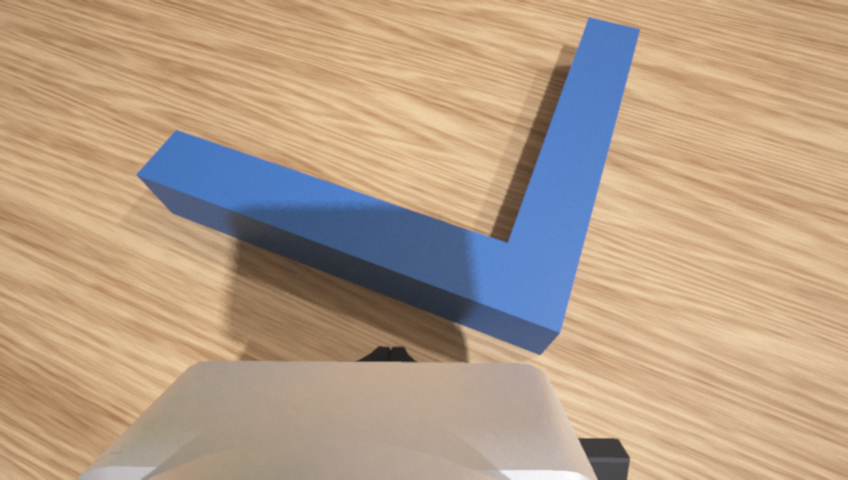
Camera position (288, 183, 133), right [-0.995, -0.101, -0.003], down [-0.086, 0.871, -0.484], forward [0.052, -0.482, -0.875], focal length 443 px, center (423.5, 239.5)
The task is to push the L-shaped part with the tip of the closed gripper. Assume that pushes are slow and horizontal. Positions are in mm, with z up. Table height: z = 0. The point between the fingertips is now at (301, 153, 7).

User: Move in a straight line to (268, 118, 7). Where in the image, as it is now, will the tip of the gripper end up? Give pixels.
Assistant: (506, 259)

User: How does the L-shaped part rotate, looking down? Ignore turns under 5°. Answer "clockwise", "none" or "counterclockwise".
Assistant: counterclockwise

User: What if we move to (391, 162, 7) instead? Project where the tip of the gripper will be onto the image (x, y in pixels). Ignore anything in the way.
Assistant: (72, 357)
